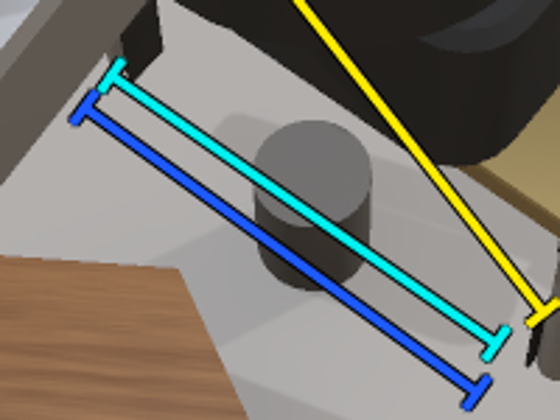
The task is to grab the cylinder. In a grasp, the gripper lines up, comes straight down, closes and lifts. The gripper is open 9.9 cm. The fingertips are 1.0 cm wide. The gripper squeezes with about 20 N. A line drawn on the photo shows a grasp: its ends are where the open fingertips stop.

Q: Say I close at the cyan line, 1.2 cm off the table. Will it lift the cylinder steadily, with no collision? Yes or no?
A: Yes
